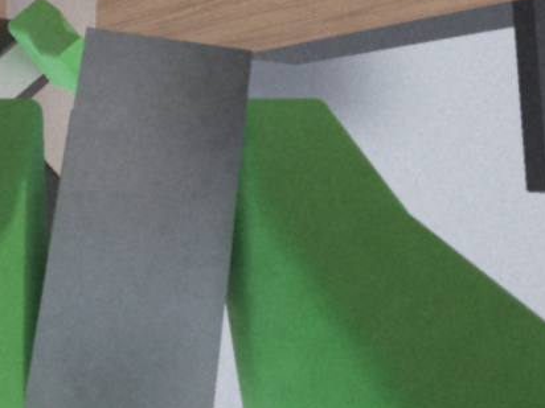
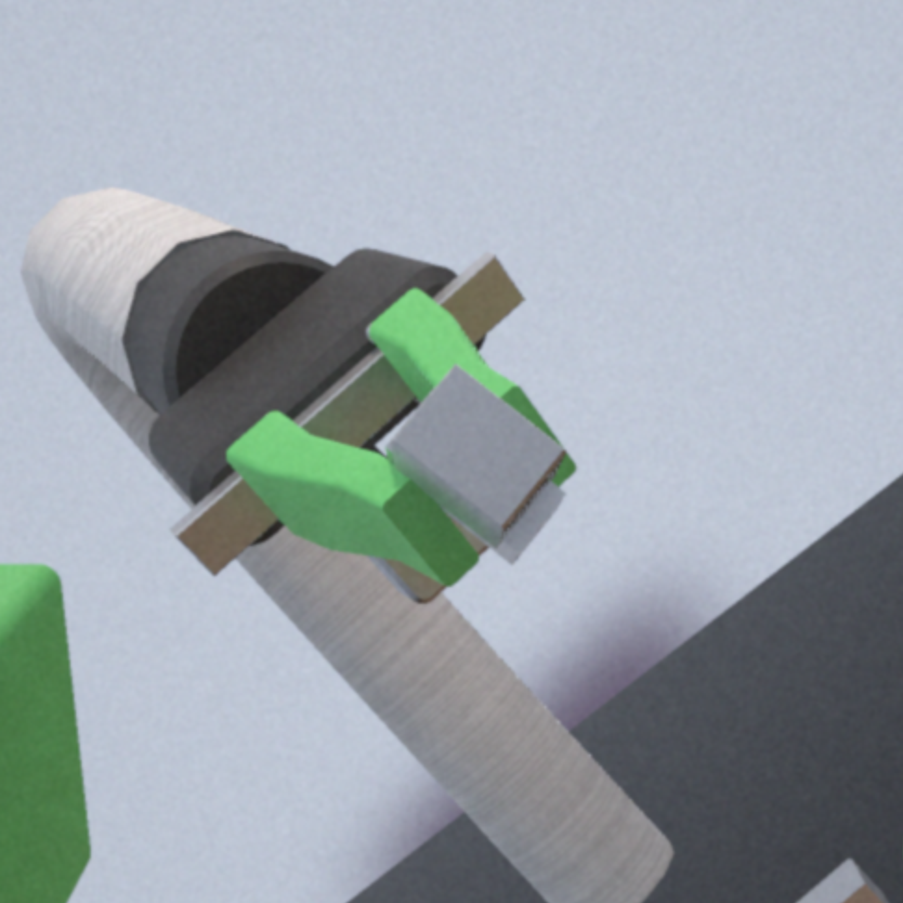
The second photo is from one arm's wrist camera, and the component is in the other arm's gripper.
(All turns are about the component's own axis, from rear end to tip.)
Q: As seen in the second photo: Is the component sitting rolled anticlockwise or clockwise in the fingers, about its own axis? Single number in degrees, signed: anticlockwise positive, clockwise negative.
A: 8.0
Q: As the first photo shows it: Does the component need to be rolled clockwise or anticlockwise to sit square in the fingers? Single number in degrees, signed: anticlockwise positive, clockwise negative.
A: 8.0
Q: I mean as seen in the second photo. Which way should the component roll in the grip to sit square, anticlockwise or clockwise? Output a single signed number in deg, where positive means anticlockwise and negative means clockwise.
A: -8.0
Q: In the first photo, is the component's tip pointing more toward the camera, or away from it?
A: Away
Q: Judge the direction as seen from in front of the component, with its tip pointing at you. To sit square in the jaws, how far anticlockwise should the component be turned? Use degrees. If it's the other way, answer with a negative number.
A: -8.0
